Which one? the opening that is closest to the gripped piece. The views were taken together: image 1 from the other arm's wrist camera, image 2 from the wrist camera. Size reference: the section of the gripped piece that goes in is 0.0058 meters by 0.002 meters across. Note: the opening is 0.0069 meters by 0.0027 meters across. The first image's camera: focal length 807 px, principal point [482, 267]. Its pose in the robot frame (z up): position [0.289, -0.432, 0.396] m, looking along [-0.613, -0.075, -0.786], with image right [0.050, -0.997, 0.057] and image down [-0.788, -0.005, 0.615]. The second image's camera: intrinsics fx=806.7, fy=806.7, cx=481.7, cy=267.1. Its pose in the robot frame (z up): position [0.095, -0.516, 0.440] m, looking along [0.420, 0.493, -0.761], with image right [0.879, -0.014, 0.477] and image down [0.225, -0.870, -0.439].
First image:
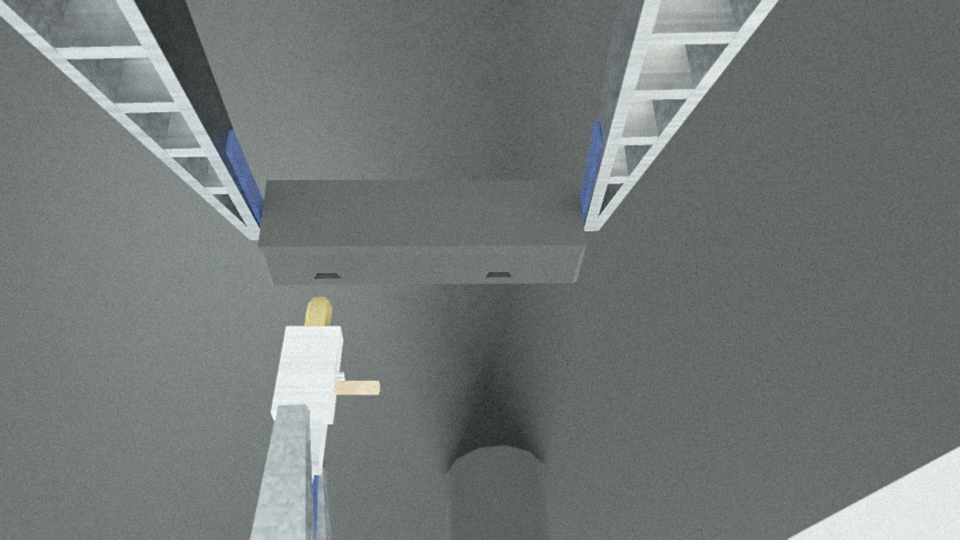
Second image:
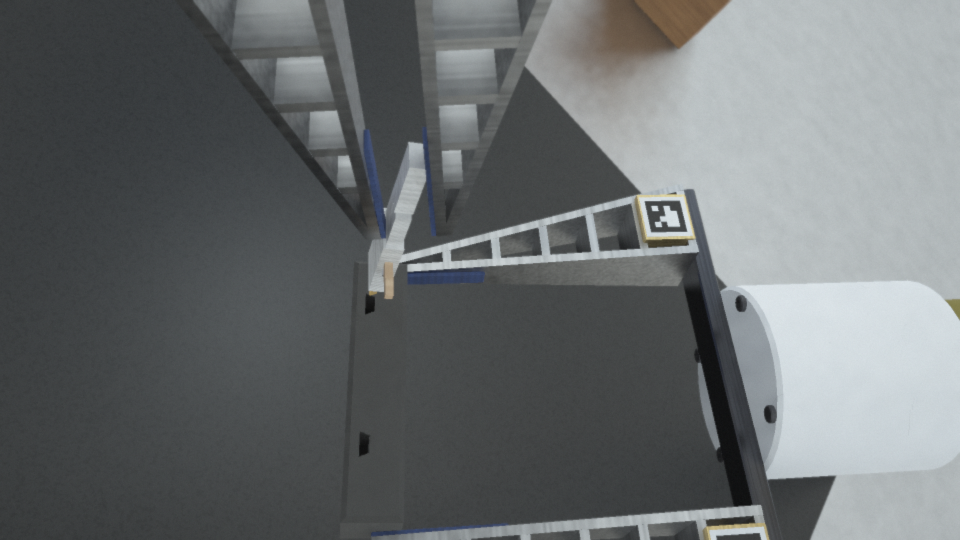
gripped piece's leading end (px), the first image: [320, 298]
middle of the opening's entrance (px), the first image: [327, 276]
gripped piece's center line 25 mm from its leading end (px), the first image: [306, 390]
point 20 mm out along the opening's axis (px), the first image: [321, 350]
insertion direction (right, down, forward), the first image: [-0.04, -0.84, 0.54]
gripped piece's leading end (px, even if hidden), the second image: [371, 289]
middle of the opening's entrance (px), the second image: [370, 304]
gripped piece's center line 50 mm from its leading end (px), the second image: [408, 185]
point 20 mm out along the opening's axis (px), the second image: [373, 270]
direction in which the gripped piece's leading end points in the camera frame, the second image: [-0.28, 0.51, 0.82]
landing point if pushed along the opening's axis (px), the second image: [370, 300]
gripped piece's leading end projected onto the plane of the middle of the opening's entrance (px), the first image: [322, 275]
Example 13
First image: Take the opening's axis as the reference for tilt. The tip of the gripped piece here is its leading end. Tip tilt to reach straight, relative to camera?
7° toward the camera.
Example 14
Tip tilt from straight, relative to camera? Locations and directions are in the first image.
7° away from the camera.
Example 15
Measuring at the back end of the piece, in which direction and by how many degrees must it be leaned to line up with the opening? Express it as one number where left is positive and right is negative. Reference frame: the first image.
-3°
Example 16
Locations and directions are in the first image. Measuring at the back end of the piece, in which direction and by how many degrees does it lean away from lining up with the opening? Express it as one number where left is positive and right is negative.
+3°
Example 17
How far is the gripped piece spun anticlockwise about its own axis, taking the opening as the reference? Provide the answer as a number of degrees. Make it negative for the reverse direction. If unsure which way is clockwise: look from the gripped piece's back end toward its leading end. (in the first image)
2
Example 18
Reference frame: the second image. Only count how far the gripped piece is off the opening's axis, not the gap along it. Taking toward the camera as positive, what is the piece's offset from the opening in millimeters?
-1 mm
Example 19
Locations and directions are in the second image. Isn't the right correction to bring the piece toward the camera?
Yes
